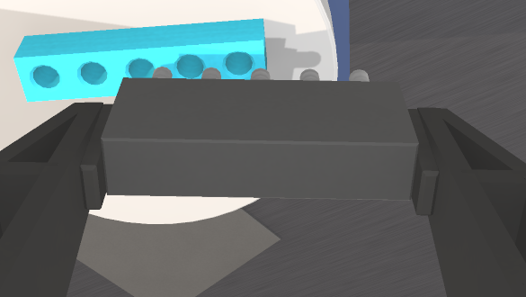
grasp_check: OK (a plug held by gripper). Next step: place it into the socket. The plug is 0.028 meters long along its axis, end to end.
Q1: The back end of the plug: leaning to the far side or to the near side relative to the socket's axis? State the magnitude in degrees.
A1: 6° to the near side
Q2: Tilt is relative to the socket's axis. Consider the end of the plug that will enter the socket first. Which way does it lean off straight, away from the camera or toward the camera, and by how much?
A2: Away from the camera, 6°
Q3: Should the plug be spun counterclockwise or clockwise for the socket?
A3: Counterclockwise
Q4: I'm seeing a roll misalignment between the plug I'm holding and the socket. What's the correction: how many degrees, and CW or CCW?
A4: 5° CCW
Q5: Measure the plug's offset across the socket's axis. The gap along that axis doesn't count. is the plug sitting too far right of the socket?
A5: yes
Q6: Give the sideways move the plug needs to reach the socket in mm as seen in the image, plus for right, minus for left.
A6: -19 mm
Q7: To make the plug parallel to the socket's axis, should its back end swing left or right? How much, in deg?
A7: 1° right
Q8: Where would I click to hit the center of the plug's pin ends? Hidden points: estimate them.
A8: (260, 76)
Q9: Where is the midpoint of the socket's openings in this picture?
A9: (141, 72)
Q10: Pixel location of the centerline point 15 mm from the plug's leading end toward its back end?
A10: (259, 121)
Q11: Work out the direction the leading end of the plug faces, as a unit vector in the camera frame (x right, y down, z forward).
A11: [0.02, -0.51, 0.86]
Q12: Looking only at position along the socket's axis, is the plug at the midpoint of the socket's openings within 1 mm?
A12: Yes
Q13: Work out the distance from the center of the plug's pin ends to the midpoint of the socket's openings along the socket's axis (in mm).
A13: 0
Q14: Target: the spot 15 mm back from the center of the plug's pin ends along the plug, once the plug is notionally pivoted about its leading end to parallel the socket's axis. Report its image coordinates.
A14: (260, 131)
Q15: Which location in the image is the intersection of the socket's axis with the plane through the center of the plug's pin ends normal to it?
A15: (141, 73)
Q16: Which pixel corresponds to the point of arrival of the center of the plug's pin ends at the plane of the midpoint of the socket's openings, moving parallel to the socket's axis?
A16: (260, 75)
